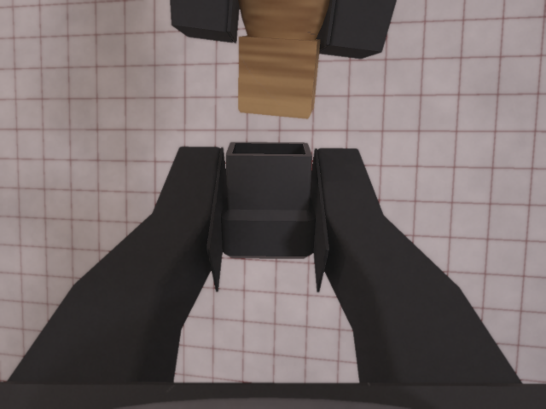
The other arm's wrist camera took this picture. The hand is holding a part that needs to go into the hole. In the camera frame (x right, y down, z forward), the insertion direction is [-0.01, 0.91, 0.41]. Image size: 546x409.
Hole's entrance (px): [269, 148]
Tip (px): [277, 112]
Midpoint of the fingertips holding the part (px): [276, 44]
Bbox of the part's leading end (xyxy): [239, 105, 312, 119]
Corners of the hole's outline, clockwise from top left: [235, 143], [302, 143], [305, 154], [231, 153]
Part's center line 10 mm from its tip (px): [279, 59]
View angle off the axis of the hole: 74°
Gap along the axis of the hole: 8 mm
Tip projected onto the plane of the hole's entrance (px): [276, 148]
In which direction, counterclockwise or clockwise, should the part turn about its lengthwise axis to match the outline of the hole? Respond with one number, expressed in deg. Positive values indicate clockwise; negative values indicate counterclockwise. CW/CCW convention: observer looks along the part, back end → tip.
-12
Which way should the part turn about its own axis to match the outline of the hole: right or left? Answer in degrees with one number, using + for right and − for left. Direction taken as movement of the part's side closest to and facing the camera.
+12
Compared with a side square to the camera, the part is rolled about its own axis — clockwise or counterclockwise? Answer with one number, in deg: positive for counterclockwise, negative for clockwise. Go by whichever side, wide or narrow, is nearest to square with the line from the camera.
-10
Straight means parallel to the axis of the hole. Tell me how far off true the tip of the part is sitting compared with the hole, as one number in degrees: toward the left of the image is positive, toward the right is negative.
2°
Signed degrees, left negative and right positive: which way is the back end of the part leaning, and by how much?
+2°
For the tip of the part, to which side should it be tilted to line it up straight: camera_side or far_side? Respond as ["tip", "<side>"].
["tip", "camera_side"]
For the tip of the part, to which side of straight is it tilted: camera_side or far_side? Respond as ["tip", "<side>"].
["tip", "far_side"]
